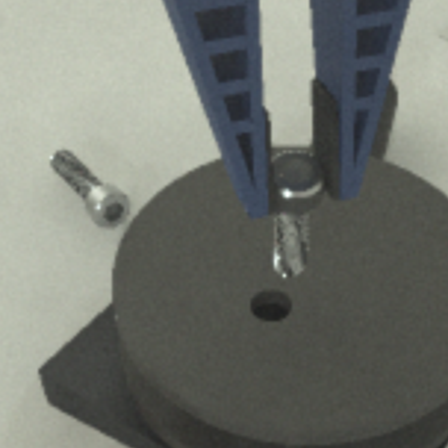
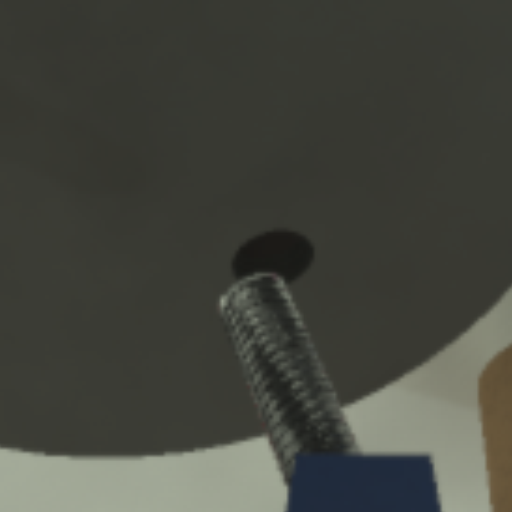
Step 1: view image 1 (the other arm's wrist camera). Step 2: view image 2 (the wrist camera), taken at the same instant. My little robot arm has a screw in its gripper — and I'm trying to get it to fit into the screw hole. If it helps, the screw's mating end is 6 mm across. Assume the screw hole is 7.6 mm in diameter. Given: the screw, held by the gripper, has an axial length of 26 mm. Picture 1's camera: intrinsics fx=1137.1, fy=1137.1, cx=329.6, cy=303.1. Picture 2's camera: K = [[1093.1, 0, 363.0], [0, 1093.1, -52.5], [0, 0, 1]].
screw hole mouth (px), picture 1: (271, 305)
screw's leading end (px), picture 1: (288, 263)
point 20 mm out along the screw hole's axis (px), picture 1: (272, 225)
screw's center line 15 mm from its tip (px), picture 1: (292, 213)
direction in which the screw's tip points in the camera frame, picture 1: [-0.08, 0.52, 0.85]
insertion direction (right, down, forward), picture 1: [-0.05, 0.66, 0.75]
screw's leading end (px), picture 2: (251, 295)
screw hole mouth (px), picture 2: (273, 259)
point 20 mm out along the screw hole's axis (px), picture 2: (317, 461)
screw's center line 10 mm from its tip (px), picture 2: (293, 396)
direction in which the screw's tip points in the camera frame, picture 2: [-0.40, -0.53, 0.75]
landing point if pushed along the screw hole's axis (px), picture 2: (239, 234)
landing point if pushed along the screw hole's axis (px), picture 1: (288, 289)

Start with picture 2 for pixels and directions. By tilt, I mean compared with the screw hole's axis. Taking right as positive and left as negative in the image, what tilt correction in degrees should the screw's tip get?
9°

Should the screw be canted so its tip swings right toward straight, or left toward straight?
Right

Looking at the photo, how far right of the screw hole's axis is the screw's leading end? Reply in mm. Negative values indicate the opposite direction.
-2.4

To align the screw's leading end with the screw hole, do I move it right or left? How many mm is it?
right, 2.4 mm

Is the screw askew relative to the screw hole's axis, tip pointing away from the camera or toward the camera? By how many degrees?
toward, 3 degrees

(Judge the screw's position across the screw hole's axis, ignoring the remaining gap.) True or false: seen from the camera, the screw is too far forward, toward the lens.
True

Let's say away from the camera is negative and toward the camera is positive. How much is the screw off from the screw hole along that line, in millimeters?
+4.3 mm

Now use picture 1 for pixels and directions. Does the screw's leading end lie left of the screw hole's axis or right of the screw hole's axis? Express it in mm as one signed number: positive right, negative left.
+2.9
